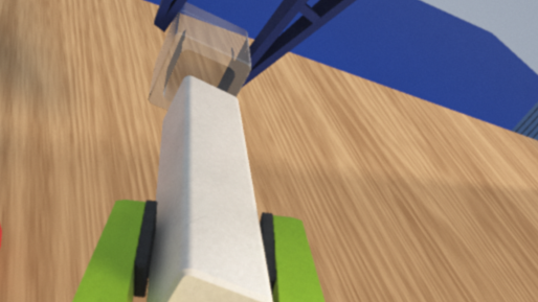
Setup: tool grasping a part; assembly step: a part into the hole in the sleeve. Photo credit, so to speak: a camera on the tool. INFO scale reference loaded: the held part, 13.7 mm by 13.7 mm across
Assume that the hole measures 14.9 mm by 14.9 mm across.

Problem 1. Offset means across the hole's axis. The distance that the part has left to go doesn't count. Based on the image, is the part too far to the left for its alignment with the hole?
No
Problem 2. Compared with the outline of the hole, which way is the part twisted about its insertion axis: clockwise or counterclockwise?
It's twisted clockwise.
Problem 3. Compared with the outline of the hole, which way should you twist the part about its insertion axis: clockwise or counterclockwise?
Twist it counterclockwise.
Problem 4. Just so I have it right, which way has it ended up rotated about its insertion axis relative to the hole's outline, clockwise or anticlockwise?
Clockwise
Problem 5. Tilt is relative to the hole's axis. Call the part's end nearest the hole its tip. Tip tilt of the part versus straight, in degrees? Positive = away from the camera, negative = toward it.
+4°
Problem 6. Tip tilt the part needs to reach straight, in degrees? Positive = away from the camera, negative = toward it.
-4°
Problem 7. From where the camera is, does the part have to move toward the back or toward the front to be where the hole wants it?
back
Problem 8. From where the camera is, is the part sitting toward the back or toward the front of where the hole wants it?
front
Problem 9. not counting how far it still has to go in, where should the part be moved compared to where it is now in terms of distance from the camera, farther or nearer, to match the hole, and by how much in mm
farther, 1.8 mm
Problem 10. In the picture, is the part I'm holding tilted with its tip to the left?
Yes
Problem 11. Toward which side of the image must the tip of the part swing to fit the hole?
Right
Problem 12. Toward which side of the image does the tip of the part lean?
Left
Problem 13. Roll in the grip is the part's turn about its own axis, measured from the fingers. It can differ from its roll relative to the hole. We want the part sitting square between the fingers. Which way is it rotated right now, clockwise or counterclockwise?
Right now it's rotated clockwise, by 21°.
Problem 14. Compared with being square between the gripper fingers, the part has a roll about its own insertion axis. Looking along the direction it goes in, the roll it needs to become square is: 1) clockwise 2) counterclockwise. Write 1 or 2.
2
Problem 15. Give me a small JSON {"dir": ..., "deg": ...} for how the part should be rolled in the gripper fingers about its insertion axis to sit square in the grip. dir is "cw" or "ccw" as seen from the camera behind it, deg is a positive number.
{"dir": "ccw", "deg": 21}
